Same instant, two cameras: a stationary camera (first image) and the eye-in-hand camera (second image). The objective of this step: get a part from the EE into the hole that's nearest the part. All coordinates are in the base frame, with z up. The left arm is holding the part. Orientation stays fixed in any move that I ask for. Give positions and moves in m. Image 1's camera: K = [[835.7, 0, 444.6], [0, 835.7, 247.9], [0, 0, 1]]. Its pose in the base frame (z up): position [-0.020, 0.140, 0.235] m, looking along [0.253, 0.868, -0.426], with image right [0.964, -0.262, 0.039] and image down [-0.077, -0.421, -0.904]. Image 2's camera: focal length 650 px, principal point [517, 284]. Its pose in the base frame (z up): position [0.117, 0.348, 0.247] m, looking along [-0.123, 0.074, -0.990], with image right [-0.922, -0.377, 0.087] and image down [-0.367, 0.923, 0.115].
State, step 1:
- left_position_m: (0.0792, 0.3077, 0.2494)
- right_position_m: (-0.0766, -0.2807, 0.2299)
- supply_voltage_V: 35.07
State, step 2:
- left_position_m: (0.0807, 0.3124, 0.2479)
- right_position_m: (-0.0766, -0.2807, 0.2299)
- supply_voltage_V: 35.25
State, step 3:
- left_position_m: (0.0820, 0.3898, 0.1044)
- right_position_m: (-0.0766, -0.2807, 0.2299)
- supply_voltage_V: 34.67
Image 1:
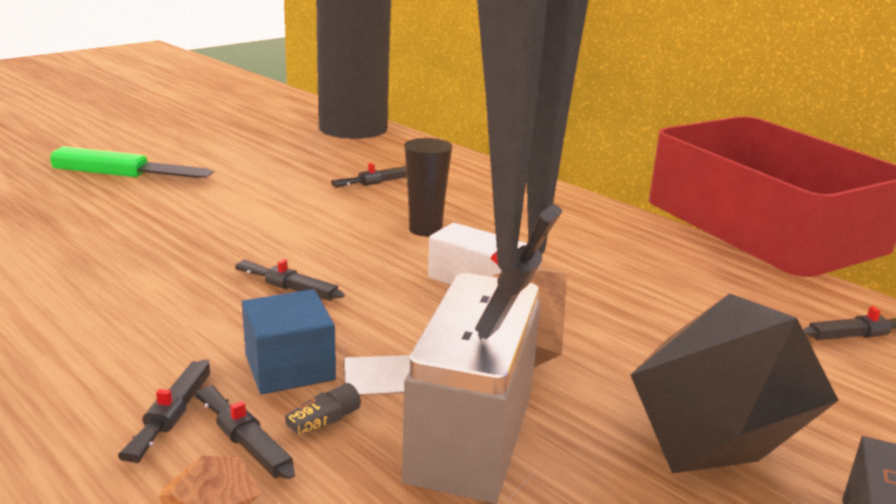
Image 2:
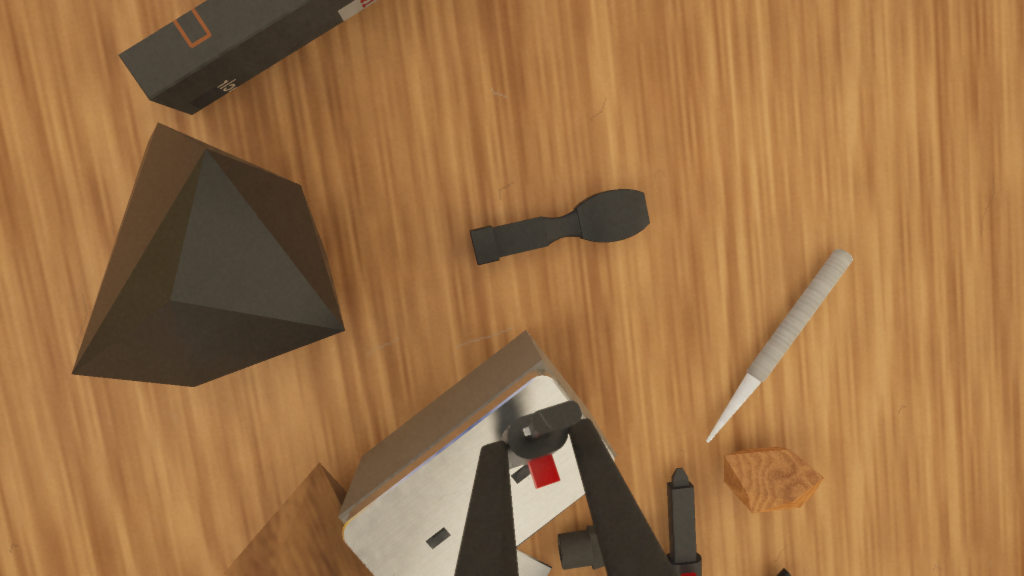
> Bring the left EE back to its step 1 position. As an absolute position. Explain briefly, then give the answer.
Now at (0.0820, 0.3898, 0.1044)
Move by (-0.0028, -0.0821, 0.1450)
x: 0.0820 - 0.0028 = 0.0792
y: 0.3898 - 0.0821 = 0.3077
z: 0.1044 + 0.1450 = 0.2494
Answer: (0.0792, 0.3077, 0.2494)
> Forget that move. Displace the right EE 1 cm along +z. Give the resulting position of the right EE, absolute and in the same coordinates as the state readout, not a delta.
(-0.0766, -0.2807, 0.2399)
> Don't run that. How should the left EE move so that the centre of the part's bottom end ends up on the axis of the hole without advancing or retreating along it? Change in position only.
(-0.0050, 0.0037, 0.0000)
